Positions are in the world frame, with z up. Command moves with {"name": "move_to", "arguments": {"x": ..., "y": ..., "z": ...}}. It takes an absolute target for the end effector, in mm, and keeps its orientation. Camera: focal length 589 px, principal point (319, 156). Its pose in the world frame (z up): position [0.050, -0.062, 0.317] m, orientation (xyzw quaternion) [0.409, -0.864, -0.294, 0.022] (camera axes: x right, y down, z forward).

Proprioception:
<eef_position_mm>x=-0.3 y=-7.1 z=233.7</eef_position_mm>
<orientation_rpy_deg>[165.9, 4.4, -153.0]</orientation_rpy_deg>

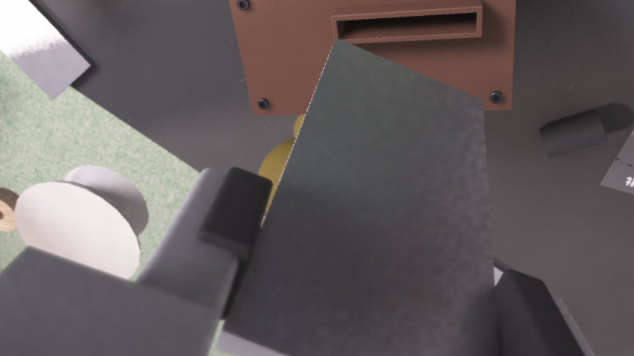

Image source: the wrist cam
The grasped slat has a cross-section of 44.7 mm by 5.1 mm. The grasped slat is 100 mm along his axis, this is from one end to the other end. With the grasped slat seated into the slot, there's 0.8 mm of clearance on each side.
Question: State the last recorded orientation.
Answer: [165.9, 4.4, -153.0]

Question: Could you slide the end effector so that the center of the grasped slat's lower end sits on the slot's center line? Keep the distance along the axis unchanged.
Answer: {"name": "move_to", "arguments": {"x": 2.3, "y": -5.0, "z": 233.7}}

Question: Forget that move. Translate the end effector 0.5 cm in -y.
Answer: {"name": "move_to", "arguments": {"x": -0.3, "y": -12.1, "z": 233.7}}
